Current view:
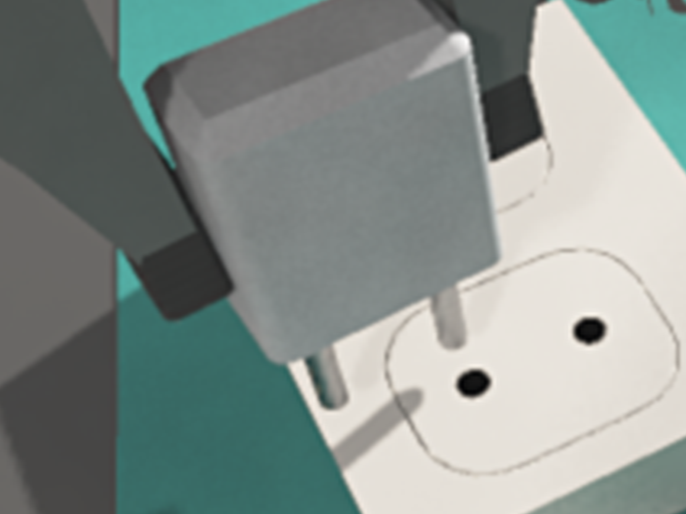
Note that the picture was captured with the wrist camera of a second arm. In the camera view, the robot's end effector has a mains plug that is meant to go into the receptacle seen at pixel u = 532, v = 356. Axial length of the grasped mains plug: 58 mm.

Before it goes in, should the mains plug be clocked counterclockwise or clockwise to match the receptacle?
clockwise
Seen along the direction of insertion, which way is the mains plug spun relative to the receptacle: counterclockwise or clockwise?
It's spun counterclockwise.
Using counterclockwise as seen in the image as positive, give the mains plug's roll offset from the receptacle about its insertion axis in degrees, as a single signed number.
6
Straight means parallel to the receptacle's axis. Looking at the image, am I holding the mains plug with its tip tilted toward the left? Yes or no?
Yes
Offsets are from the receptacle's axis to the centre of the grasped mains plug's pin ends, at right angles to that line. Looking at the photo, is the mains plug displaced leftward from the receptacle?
Yes
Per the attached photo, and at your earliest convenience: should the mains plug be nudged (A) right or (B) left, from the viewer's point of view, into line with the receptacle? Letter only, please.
A
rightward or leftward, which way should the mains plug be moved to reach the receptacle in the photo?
rightward
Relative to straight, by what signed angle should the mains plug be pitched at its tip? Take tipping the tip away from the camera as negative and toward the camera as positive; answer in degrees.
-4°
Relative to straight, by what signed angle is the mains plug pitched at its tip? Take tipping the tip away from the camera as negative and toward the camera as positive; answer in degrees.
+4°
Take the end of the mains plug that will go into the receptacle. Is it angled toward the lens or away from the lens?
Toward the lens
